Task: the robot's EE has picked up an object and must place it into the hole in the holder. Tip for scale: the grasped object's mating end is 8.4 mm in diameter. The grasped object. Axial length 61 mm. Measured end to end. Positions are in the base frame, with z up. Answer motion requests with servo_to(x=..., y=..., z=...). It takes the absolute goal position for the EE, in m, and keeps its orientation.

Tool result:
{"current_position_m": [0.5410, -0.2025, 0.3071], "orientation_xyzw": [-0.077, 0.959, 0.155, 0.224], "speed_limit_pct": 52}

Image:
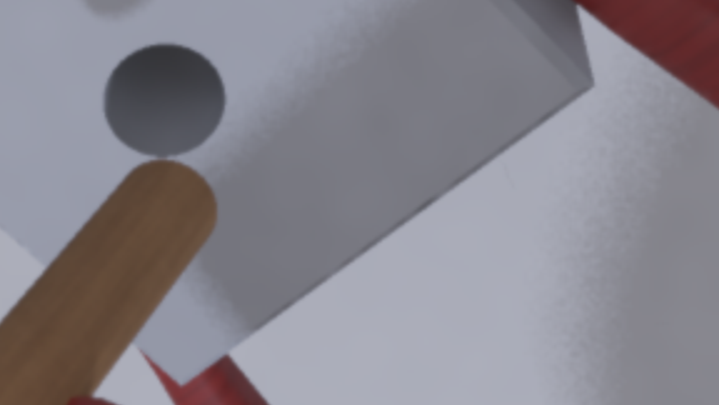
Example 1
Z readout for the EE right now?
0.3071
